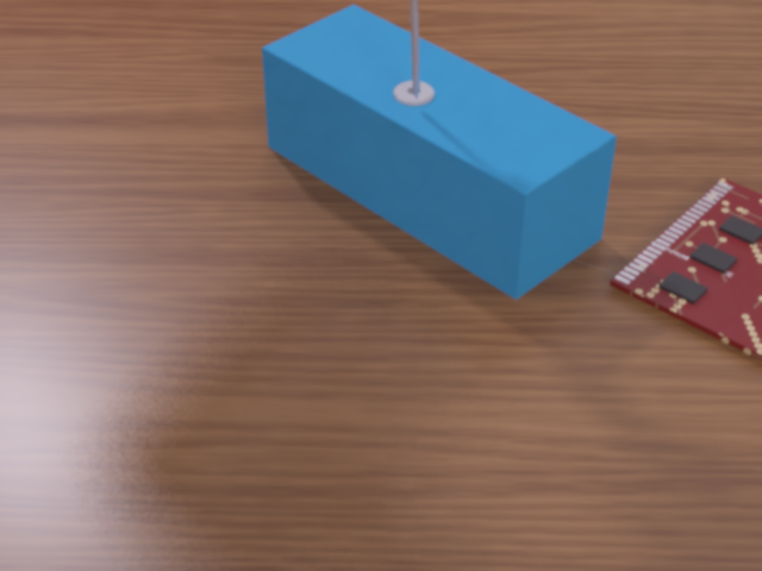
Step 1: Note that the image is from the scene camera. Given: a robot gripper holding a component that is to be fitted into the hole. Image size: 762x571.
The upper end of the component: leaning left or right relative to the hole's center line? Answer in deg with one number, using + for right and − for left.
-3
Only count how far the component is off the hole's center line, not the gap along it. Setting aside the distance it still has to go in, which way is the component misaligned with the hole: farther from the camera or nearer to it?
Nearer
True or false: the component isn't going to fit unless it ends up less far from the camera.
False
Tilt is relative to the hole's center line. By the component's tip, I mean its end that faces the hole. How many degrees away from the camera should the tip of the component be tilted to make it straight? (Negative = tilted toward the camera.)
7°
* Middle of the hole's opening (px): [413, 90]
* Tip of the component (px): [416, 99]
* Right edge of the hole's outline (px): [420, 90]
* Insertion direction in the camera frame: [0.00, 0.76, 0.65]
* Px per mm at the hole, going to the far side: 2.3
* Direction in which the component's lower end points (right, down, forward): [0.04, 0.83, 0.56]
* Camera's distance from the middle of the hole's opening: 30.9 cm
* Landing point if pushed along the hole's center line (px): [416, 102]
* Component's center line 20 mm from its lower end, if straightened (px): [418, 22]
